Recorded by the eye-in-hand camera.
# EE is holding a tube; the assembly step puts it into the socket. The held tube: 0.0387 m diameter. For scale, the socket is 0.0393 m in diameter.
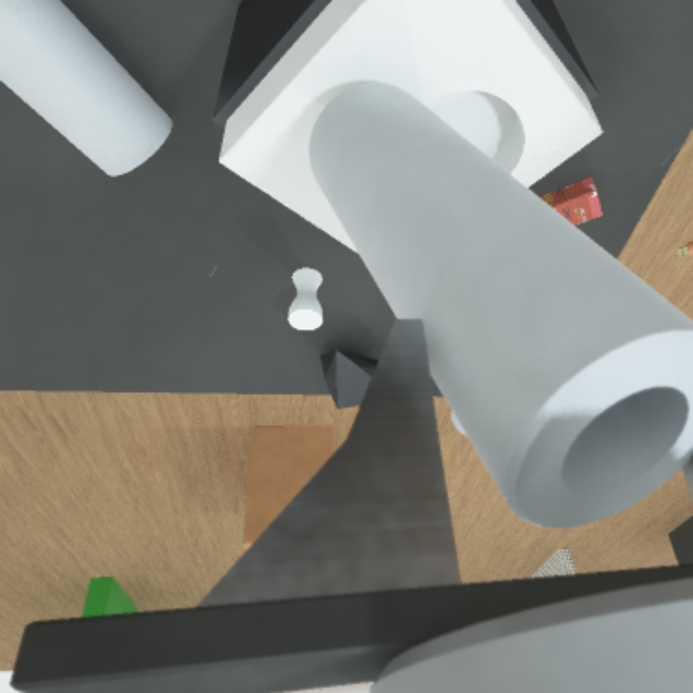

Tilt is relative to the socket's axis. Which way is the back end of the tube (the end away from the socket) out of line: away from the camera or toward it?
Toward it
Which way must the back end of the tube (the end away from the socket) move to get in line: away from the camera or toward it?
Away from the camera
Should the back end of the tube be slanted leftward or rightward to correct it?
It should be slanted leftward.
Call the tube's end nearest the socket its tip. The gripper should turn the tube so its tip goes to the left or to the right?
So the tip goes to the right.
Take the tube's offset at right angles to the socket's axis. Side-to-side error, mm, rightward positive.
-28 mm
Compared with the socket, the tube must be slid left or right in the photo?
Right
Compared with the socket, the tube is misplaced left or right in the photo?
Left
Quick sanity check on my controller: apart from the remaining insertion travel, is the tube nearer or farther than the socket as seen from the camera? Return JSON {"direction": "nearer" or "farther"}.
{"direction": "nearer"}
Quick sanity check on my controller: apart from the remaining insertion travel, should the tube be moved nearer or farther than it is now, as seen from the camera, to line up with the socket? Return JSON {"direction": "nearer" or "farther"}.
{"direction": "farther"}
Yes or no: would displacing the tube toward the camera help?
No
